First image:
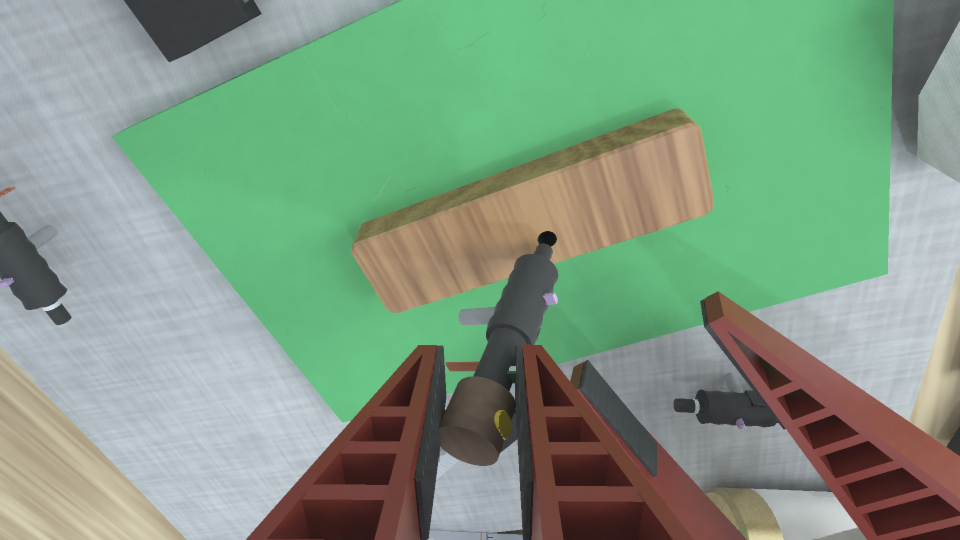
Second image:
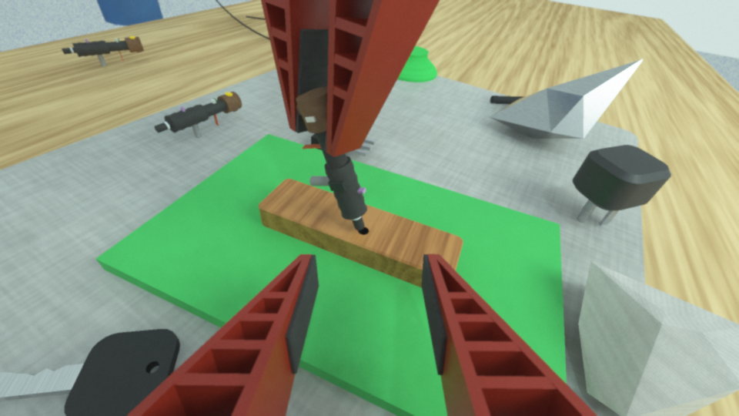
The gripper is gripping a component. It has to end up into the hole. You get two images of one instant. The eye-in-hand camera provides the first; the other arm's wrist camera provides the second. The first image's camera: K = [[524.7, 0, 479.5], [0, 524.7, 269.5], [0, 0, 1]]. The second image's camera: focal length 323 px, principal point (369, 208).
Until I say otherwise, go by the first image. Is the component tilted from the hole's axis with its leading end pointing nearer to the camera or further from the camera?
Nearer
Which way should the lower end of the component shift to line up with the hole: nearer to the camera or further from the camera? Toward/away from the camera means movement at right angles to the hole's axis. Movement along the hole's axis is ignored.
Nearer
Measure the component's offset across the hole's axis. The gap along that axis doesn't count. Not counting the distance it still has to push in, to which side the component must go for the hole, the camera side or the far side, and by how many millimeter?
To the camera side, 1 mm.
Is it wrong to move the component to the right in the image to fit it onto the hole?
No
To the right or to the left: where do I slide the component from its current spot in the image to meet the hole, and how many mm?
To the right, 1 mm
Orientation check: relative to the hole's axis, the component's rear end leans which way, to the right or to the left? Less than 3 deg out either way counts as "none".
Left
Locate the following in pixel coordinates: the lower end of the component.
(544, 250)
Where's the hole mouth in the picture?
(547, 239)
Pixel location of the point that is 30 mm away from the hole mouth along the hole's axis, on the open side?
(559, 310)
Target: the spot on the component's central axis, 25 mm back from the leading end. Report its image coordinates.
(517, 318)
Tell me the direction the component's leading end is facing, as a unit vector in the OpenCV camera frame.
[0.33, -0.64, 0.70]
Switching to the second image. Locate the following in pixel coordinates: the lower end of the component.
(359, 226)
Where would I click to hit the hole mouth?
(363, 230)
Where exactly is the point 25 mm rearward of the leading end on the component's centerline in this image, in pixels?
(342, 178)
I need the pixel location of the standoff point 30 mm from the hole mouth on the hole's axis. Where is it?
(368, 175)
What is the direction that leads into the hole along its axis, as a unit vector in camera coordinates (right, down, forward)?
[-0.08, 0.74, 0.67]
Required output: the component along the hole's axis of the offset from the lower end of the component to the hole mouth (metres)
0.003
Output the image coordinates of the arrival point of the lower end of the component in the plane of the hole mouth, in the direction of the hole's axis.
(359, 231)
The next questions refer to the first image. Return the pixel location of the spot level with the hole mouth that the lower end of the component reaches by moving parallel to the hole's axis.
(543, 244)
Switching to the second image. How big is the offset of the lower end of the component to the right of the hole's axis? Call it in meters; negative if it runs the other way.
-0.002
